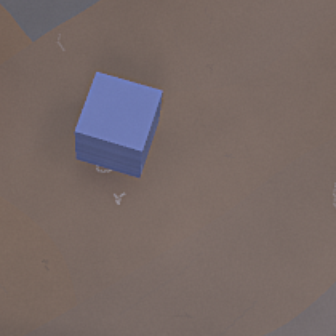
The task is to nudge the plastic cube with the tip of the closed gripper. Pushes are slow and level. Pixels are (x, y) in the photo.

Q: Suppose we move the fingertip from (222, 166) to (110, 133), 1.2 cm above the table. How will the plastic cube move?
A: It slides, and turns clockwise by about 45° (seen from above).
